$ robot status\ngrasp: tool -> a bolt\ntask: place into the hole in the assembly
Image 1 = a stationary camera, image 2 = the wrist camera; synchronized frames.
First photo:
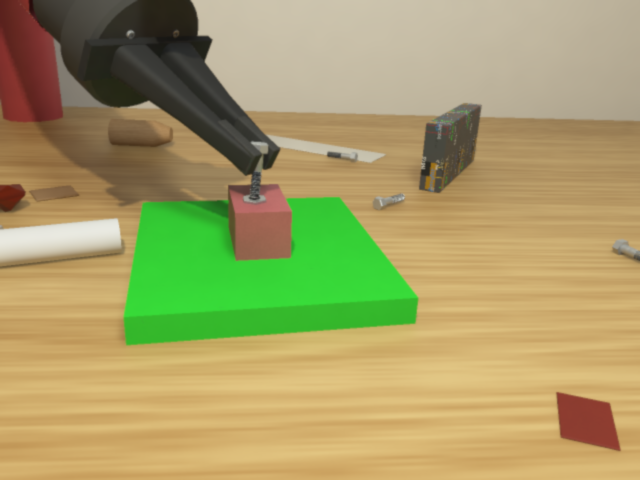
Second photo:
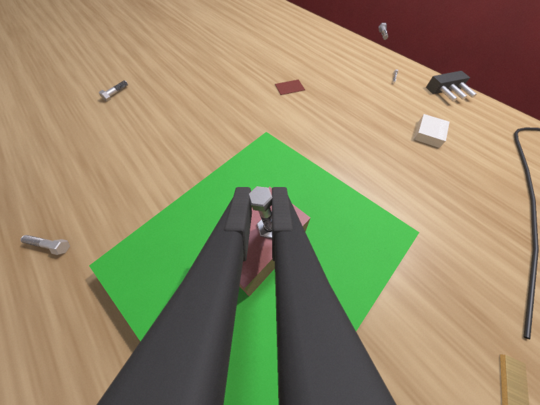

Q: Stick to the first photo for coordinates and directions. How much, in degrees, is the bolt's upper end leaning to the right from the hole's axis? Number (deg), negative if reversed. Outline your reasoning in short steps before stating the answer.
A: Tip at [254, 197]
30 mm back along its center line: [259, 144]
If it were straight, that would be at [254, 145]
The difference has a component of 4.7 px to the right
At about 1.82 px/mm, that's 4.7 / 1.82 = 2.6 mm
Its upper end leans asin(2.6 / 30) = 5° that way, so its tip points to the left
Final answer: 5
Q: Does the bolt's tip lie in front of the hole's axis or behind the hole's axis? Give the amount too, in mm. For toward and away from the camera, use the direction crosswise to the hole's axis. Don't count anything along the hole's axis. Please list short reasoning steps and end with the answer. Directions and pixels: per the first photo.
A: The first photo: tip at [254, 197], hole at [254, 197]
The second photo: tip at [269, 225], hole at [269, 226]
Let g be the gap along the axis, d the offset away from the first photo's camera, and s the offset to the right in the first photo
s ≈ 0.0 mm
In the first photo it looks 0.5 mm out along the axis: 0.95 g + 0.31 d = 0.5
In the second photo it looks 0.0 mm across the axis (right is positive): -0.76 d - 0.65 s = 0.0
Solving: g = 0.5 mm, d = 0.0 mm
Final answer: 0.0 mm
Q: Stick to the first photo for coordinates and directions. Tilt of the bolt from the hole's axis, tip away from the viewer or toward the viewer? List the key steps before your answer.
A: If it were straight, the bolt would be seen about 72° from end-on
It's seen about 78° from end-on
Its upper end leans 78 - 72 = 6° away from the viewer, so its tip points toward the viewer
Final answer: Toward
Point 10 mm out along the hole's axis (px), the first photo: [254, 181]
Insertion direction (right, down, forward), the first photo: [-0.04, 0.92, 0.38]
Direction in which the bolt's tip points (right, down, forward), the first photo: [-0.11, 0.96, 0.27]
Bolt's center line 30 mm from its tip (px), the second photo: [260, 196]
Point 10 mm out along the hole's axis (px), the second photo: [269, 217]
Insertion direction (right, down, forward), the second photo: [0.00, 0.49, 0.87]
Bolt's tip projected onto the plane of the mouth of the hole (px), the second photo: [269, 226]
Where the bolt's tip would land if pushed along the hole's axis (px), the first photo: [254, 197]
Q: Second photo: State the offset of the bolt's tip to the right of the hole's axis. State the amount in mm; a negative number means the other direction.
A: 0.0
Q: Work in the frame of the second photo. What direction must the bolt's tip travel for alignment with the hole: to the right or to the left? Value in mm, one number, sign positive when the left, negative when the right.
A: 0.0
